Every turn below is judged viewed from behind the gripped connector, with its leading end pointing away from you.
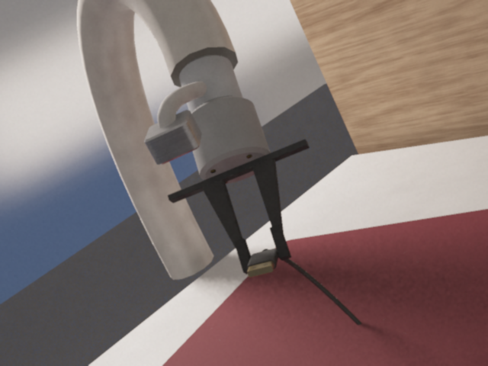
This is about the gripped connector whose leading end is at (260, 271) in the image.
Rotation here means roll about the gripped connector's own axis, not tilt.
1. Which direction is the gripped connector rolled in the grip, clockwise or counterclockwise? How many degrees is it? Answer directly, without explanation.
counterclockwise, 7 degrees

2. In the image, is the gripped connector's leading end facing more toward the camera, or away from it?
toward
